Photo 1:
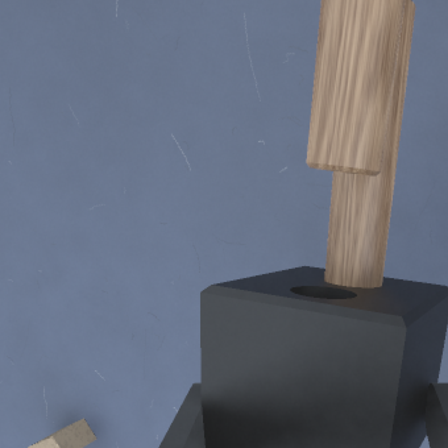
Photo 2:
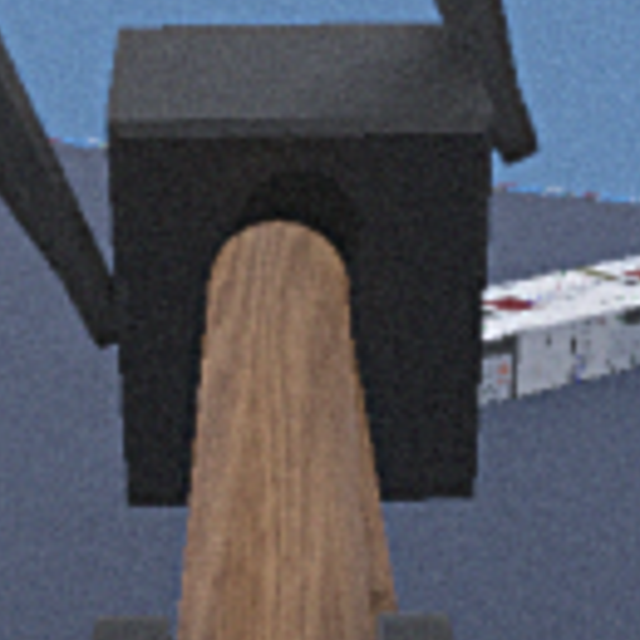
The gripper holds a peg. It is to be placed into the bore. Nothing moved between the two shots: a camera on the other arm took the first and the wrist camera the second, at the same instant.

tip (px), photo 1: (343, 171)
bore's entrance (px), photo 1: (323, 292)
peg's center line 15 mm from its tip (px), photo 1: (352, 87)
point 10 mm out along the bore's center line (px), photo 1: (327, 247)
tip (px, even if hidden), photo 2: (278, 285)
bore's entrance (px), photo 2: (299, 231)
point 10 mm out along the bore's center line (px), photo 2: (302, 260)
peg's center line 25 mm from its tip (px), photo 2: (277, 378)
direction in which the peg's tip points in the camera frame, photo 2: [0.00, -0.53, 0.85]
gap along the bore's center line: 2.54 cm
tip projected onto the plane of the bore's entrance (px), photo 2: (271, 207)
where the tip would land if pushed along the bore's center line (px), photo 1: (332, 296)
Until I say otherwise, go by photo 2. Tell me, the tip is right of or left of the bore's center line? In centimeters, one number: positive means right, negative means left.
-0.31
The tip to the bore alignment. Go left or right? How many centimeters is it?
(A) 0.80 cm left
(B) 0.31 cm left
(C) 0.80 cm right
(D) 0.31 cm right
D
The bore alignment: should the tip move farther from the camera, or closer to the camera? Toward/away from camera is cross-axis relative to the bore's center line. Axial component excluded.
farther
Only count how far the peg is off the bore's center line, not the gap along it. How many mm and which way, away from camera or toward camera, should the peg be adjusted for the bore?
3.4 mm away from the camera.
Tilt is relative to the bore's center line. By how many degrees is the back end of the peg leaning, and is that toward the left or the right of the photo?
2°, toward the left.
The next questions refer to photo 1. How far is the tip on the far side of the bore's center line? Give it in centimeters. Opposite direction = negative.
-0.41
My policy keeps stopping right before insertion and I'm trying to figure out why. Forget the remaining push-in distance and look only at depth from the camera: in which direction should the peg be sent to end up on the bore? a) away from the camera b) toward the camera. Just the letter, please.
a
